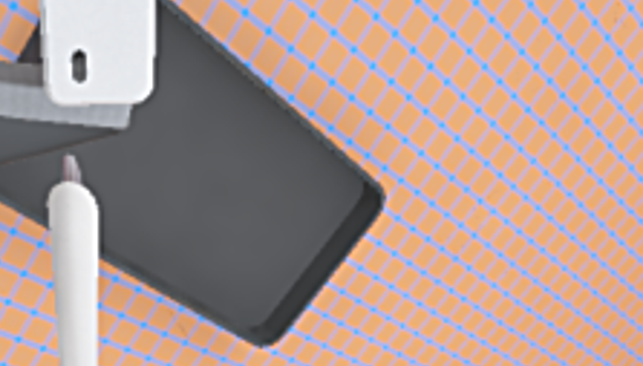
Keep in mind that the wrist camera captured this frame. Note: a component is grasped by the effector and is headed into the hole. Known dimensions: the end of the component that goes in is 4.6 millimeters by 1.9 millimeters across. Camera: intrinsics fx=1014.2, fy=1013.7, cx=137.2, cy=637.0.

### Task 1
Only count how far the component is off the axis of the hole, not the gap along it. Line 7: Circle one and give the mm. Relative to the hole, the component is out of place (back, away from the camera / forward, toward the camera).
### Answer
Back, away from the camera, 1.5 mm

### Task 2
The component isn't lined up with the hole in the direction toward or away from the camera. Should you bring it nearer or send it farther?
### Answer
Nearer

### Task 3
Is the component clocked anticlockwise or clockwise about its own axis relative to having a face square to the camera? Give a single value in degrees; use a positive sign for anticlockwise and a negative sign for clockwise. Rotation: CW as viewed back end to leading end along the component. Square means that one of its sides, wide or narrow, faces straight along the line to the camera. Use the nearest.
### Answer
19
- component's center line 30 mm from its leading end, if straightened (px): (82, 282)

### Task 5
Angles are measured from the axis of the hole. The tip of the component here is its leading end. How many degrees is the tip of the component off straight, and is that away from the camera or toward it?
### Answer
8°, toward the camera

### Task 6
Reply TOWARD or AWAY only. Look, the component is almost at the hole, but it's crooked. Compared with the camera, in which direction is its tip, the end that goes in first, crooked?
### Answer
TOWARD
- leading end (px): (71, 167)
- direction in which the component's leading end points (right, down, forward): [-0.05, -0.87, 0.49]
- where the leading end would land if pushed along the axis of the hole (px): (63, 77)
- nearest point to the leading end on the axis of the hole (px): (89, 155)

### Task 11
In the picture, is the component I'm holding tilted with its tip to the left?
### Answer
No
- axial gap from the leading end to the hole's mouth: 29.9 mm
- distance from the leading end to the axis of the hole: 3.2 mm
